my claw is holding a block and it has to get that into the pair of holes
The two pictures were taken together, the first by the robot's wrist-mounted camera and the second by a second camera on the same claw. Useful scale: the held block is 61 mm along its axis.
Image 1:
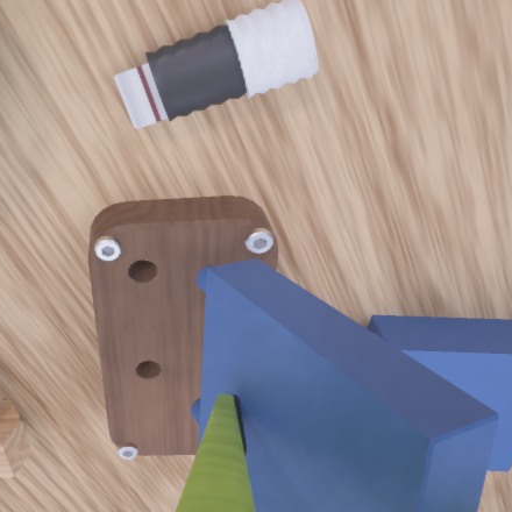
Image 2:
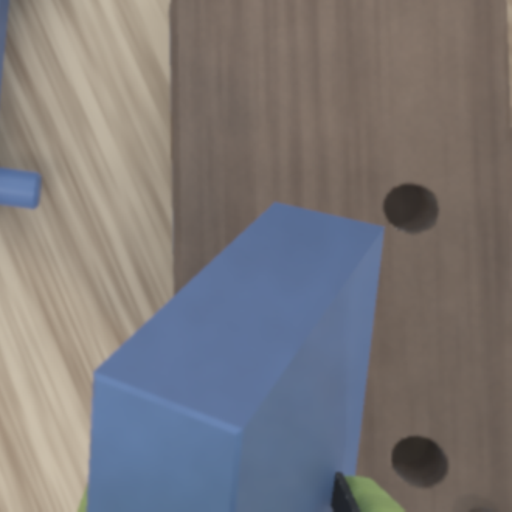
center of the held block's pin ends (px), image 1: (203, 343)
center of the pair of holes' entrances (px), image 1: (145, 324)
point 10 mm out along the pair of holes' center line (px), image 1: (148, 354)
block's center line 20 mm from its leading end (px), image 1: (253, 396)
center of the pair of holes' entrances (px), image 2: (415, 334)
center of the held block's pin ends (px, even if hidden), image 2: (327, 370)
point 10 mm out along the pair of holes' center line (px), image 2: (436, 353)
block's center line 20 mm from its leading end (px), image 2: (284, 440)
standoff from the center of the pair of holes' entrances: 10.4 mm
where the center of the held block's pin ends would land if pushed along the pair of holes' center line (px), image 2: (314, 350)
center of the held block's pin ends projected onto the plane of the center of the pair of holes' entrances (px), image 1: (197, 312)
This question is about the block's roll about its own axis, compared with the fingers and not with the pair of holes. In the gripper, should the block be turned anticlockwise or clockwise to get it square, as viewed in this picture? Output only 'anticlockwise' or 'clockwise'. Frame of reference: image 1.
clockwise
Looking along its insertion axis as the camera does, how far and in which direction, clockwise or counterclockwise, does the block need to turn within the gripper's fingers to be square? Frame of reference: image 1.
It needs to turn 4° clockwise in the fingers.
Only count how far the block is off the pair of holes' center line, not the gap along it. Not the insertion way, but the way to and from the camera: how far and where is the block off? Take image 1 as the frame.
2.4 mm too close to the camera
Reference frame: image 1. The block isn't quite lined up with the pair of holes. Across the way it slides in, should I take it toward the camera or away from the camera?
away
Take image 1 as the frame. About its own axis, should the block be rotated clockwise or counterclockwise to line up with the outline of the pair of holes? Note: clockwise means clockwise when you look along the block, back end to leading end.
counterclockwise
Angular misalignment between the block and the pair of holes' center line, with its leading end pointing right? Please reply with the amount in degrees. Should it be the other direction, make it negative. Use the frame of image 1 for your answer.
-25
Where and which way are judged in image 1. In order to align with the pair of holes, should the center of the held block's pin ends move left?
yes
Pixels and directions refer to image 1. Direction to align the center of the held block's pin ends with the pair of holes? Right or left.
left
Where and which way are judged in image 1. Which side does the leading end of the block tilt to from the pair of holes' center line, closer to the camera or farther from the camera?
farther
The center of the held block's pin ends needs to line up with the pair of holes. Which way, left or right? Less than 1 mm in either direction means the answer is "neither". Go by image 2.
right
